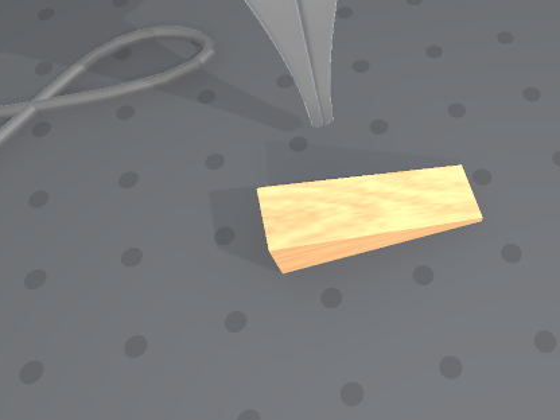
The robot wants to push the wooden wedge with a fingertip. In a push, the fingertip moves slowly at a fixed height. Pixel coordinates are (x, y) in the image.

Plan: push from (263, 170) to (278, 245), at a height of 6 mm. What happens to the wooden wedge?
It slides, and turns counterclockwise by about 25° (seen from above).
